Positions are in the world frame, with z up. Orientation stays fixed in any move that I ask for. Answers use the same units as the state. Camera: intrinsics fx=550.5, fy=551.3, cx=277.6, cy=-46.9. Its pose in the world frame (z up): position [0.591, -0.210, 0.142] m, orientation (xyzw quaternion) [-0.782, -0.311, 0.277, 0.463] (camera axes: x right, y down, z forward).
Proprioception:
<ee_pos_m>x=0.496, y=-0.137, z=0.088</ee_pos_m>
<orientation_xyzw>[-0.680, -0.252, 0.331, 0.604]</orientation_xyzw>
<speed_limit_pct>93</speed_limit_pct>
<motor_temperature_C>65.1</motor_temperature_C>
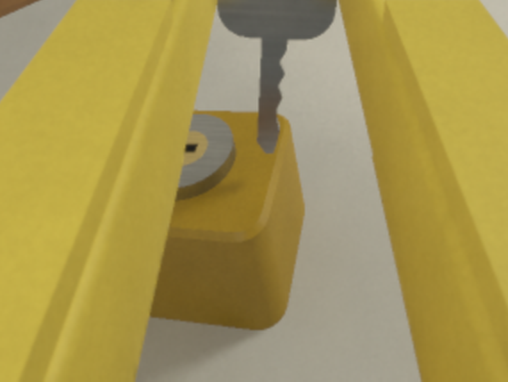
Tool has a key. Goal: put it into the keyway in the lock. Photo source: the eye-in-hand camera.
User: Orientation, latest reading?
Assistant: [-0.680, -0.252, 0.331, 0.604]

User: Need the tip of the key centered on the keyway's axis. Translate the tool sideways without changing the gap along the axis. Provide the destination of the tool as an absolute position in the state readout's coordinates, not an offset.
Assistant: x=0.475, y=-0.150, z=0.088

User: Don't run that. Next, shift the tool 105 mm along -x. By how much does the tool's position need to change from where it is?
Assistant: x=-0.105, y=0.000, z=0.000
